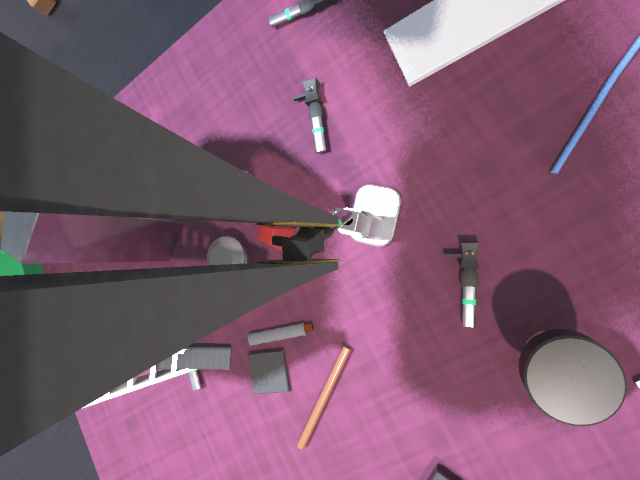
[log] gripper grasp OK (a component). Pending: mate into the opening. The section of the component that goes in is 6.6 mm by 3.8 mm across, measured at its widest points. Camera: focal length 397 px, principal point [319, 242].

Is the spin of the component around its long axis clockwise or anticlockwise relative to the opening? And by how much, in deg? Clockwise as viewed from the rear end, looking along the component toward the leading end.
5 deg anticlockwise
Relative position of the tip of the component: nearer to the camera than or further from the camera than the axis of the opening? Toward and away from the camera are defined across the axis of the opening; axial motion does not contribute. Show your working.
Leading end at [345, 214], opening at [344, 219]
Gap along the axis ≈ 9.6 mm
Pushed straight in, it lands at [351, 216]
Its miss has a component of 5.8 px nearer to the camera
Scale that way ≈ 2.23 px/mm
Offset = 5.8 / 2.23 = 2.6 mm
Final answer: Nearer
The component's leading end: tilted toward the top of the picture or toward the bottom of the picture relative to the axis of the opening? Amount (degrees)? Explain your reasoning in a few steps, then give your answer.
Leading end at [345, 214]
30 mm back along its center line: [311, 239]
If it were straight, that would be at [321, 205]
The difference has a component of 35.1 px toward the bottom of the picture
At about 2.93 px/mm, that's 35.1 / 2.93 = 12.0 mm
Its rear end leans asin(12.0 / 30) = 24° that way, so its leading end points toward the top of the picture
Final answer: 24 deg up
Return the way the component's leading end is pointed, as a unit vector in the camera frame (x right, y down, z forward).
[0.44, -0.34, 0.83]
